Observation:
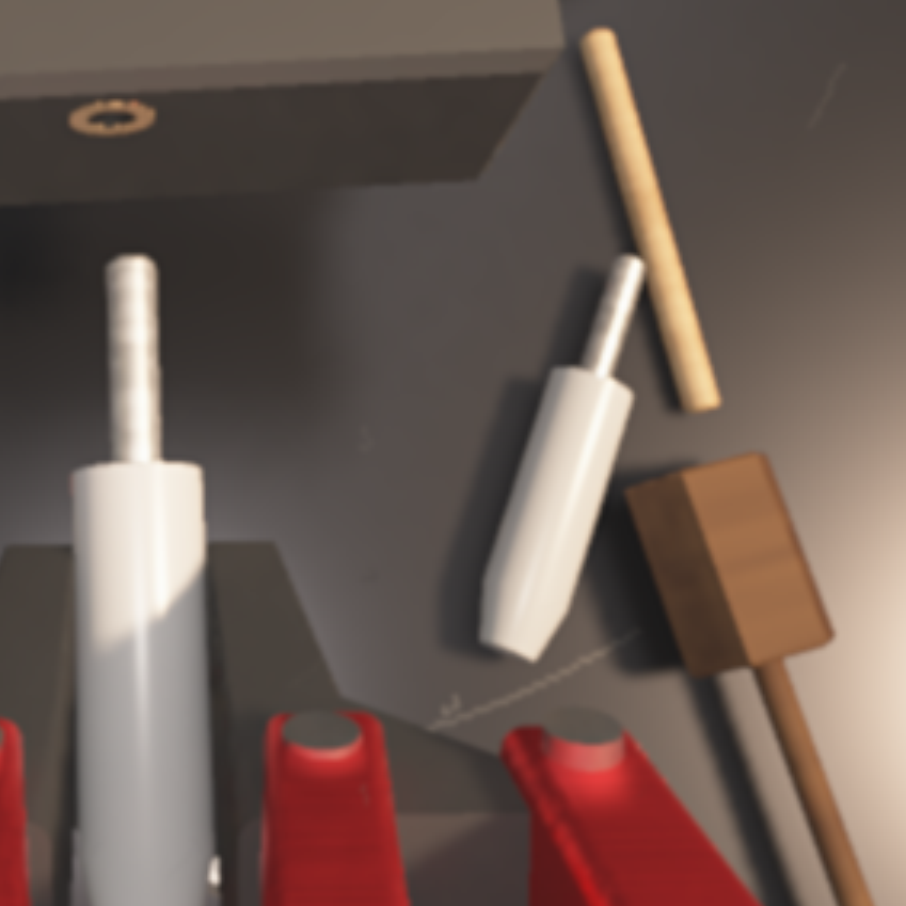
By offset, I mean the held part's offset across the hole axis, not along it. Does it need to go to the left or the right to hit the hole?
left

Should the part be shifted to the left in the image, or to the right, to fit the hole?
It should be shifted to the left.

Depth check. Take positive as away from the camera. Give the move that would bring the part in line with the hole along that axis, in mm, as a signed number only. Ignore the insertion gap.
-5.9

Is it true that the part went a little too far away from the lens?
Yes
